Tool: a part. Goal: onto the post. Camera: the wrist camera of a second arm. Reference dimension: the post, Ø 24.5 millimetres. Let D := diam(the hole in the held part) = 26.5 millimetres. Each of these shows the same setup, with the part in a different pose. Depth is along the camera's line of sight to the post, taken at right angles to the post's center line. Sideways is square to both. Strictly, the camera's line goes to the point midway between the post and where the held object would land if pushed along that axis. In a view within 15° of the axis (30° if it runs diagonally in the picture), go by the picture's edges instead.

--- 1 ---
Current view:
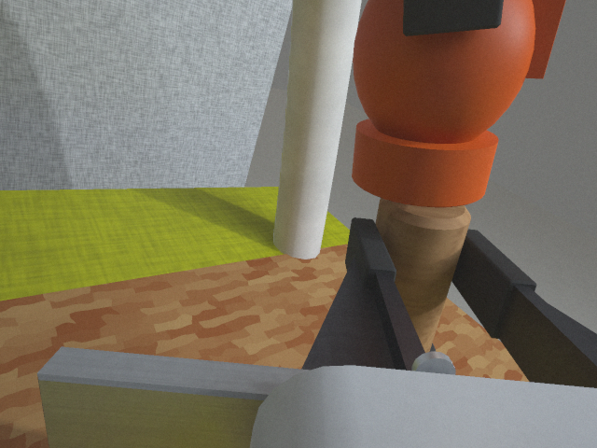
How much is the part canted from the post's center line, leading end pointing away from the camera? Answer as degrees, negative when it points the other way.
0
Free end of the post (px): (425, 201)

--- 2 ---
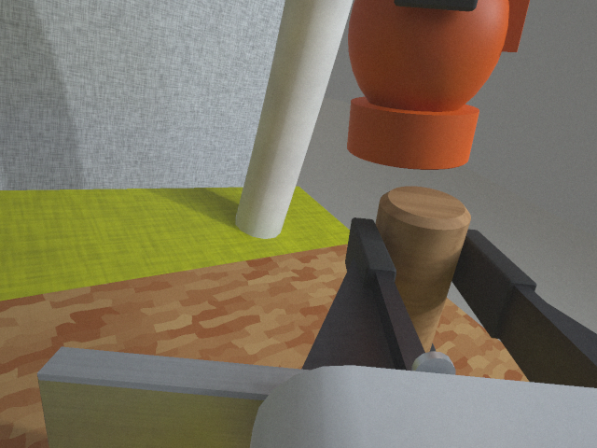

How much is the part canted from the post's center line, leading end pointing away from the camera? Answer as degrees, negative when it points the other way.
-2
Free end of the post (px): (425, 201)

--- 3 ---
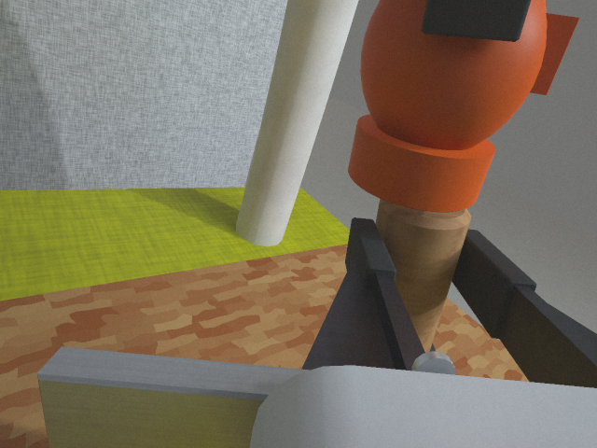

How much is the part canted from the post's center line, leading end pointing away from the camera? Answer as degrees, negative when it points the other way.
1
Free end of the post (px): (425, 201)
